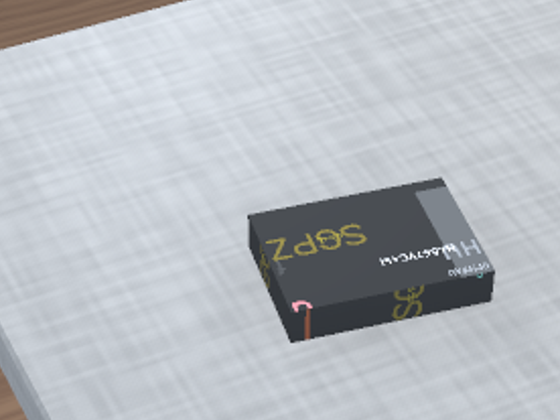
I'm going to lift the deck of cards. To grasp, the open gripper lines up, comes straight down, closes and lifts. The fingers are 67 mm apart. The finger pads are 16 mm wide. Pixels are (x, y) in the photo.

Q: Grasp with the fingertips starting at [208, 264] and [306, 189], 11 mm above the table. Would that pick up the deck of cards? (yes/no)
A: no
